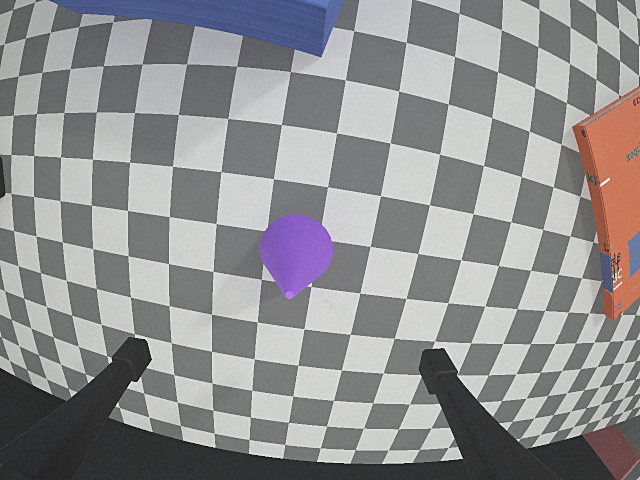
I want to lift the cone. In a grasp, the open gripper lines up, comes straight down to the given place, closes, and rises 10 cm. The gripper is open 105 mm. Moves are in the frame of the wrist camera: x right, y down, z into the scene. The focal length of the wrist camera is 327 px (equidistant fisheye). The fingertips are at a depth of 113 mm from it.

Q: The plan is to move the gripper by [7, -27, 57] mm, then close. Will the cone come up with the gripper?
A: Yes

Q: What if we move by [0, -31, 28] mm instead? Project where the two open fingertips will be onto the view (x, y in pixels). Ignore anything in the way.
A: [174, 267] and [404, 273]

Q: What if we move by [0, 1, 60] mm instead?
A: [200, 319] and [388, 324]

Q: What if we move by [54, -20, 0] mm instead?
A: [282, 308] and [538, 302]

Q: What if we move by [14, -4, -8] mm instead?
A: [170, 350] and [461, 354]

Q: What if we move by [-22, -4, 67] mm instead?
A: [171, 305] and [348, 313]

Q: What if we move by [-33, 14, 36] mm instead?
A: [133, 347] and [331, 363]

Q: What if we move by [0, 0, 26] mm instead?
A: [176, 333] and [403, 340]

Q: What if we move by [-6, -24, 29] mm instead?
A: [165, 282] and [391, 289]
